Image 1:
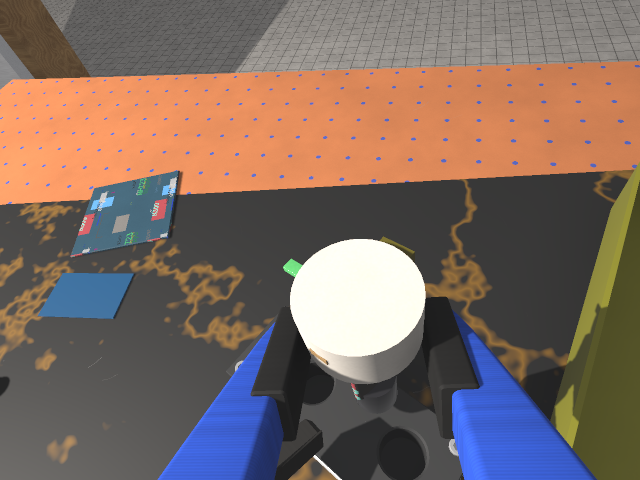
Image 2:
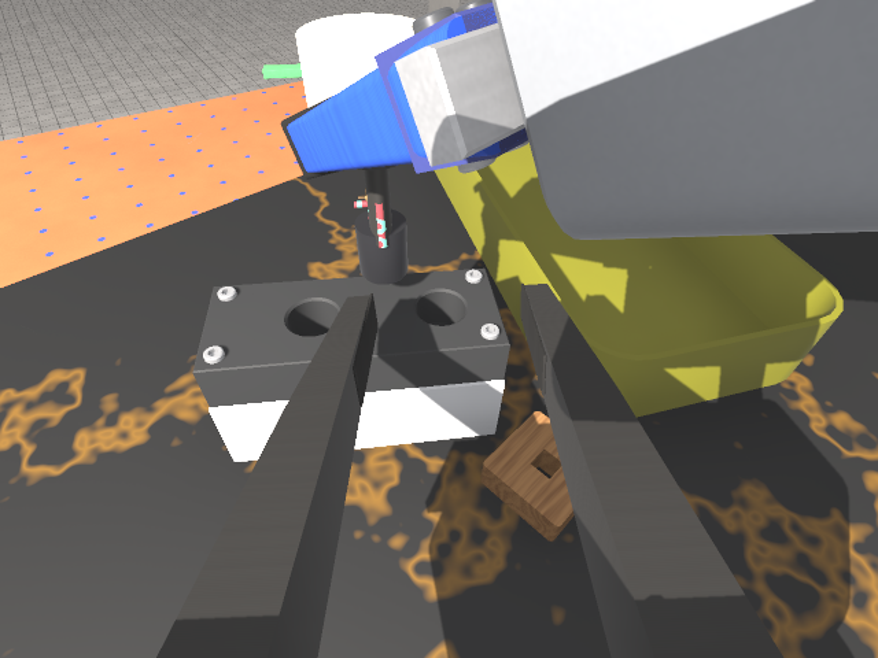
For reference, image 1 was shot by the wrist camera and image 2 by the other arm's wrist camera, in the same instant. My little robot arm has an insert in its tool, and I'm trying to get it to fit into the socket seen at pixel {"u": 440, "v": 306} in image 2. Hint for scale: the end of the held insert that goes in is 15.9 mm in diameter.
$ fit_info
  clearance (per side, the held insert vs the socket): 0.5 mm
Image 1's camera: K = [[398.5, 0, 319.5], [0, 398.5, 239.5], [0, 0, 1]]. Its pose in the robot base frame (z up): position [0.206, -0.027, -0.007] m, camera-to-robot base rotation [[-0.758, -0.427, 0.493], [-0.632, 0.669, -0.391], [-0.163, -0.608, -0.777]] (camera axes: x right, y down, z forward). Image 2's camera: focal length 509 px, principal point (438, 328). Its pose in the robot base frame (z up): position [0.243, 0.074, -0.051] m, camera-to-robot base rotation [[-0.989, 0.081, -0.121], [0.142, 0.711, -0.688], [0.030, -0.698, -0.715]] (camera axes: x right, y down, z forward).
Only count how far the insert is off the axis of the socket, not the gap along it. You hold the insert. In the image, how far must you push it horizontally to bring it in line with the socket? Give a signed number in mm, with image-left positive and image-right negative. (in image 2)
-18.8 mm
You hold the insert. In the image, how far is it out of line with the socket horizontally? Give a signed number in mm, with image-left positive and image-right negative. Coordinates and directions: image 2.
+18.8 mm
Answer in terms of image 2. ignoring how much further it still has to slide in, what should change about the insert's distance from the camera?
make it closer
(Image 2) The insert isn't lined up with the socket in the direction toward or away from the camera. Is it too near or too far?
Too far
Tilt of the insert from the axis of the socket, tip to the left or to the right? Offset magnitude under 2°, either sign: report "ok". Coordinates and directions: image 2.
ok
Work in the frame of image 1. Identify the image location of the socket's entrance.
(402, 453)
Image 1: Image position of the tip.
(375, 391)
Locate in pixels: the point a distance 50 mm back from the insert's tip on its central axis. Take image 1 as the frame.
(363, 331)
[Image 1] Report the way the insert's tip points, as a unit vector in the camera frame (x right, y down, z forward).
[0.17, 0.62, 0.76]
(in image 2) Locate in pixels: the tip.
(384, 270)
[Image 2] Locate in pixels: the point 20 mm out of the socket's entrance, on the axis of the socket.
(443, 259)
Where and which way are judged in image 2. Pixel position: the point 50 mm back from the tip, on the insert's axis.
(371, 121)
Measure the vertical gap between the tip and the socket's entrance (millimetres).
9.4 mm
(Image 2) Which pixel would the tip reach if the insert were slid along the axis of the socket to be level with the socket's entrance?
(385, 291)
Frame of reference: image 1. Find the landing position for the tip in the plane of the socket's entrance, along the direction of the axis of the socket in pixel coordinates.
(377, 399)
